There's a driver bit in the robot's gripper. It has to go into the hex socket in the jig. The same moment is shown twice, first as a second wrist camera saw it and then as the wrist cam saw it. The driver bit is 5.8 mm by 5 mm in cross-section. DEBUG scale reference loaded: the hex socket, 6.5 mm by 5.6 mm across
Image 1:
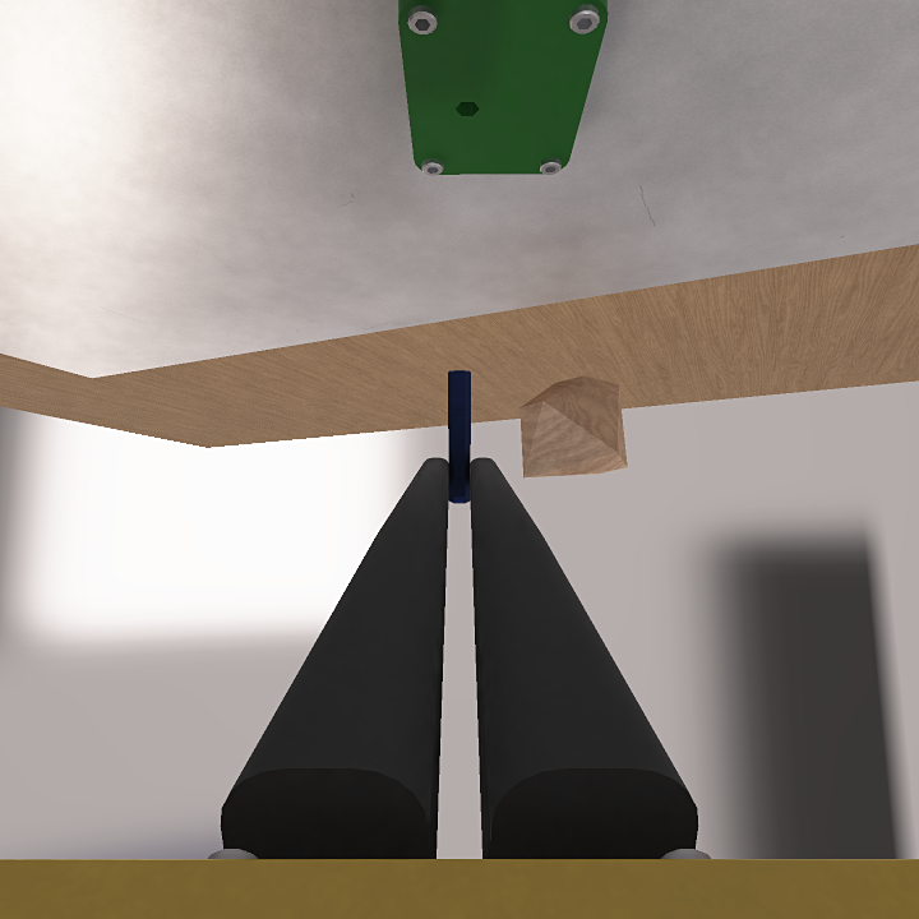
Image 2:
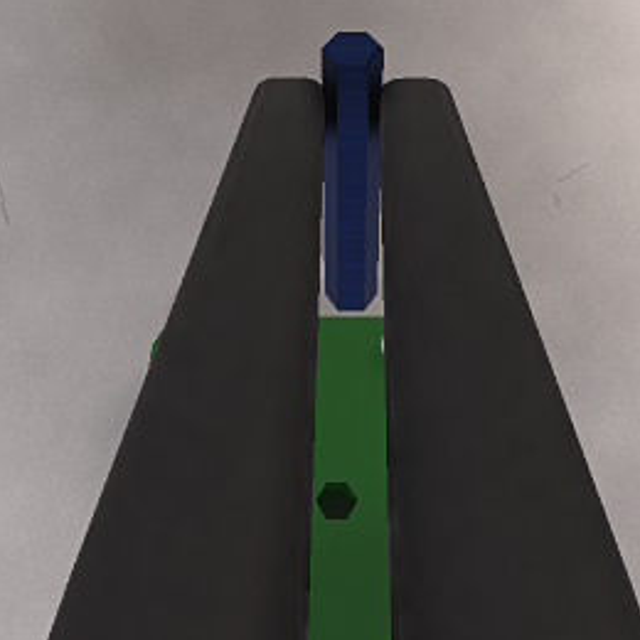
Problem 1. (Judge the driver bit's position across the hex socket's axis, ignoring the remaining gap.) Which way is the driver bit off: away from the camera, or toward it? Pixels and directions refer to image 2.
away
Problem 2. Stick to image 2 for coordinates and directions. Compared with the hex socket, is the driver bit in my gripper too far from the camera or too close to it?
It's too far from the camera.
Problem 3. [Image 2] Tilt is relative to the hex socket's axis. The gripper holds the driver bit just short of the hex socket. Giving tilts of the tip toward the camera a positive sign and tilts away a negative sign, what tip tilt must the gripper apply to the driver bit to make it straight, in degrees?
-18°
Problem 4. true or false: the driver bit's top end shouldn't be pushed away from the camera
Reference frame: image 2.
true
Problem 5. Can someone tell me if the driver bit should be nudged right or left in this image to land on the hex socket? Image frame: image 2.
It should be nudged left.
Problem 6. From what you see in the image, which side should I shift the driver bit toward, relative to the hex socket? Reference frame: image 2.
The left
